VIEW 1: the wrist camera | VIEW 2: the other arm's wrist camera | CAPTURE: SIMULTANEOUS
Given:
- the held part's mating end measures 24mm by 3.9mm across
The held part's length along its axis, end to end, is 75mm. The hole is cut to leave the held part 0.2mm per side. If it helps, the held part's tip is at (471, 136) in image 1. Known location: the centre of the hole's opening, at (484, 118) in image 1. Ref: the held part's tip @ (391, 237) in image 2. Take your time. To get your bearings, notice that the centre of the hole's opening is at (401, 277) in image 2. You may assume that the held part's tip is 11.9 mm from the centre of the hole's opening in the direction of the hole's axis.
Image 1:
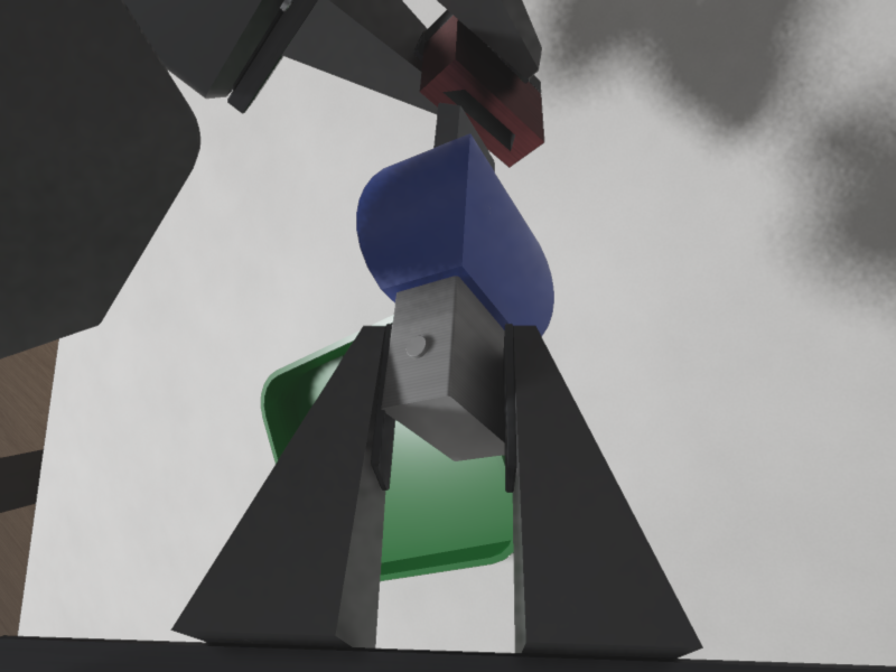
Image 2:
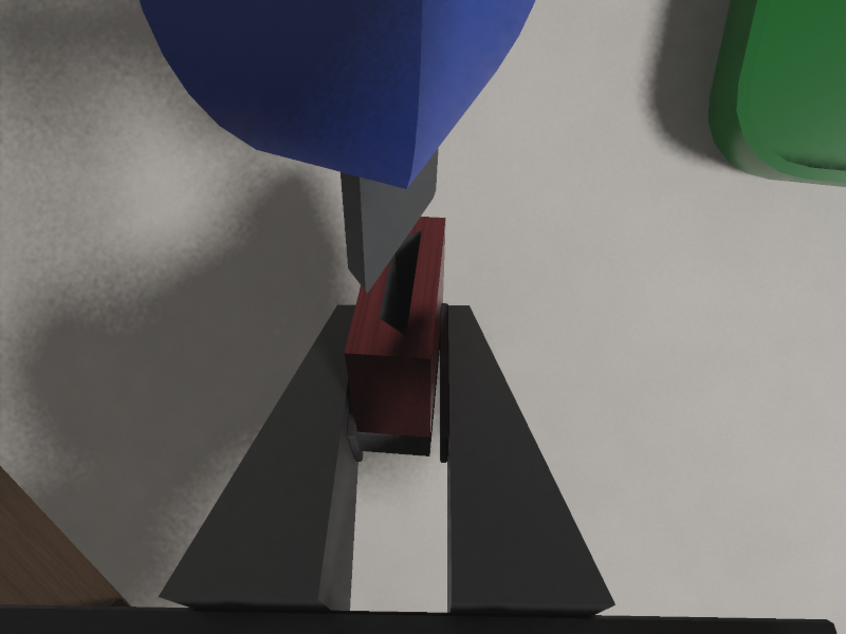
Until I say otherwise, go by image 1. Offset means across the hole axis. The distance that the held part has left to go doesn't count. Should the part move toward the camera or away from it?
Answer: away
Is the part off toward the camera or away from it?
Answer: toward
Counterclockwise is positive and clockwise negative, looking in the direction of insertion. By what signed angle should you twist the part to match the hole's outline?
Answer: +17°
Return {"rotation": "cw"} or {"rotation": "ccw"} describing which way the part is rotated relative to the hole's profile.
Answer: {"rotation": "cw"}
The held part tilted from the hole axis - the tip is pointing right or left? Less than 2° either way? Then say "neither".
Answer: neither
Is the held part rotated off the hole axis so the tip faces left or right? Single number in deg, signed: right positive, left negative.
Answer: 1
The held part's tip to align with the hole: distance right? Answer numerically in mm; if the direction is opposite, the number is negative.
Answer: 3.2
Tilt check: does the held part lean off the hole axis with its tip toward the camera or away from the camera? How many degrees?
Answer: 1° toward
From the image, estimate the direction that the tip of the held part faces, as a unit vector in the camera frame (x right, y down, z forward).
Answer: [0.06, -0.85, 0.52]
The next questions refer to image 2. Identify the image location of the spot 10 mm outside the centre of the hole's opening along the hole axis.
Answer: (399, 227)
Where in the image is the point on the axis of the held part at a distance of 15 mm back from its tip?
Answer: (390, 139)
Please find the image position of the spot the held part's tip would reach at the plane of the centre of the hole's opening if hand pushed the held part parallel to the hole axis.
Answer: (394, 298)
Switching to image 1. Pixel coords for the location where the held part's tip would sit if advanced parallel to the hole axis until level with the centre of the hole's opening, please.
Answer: (471, 104)
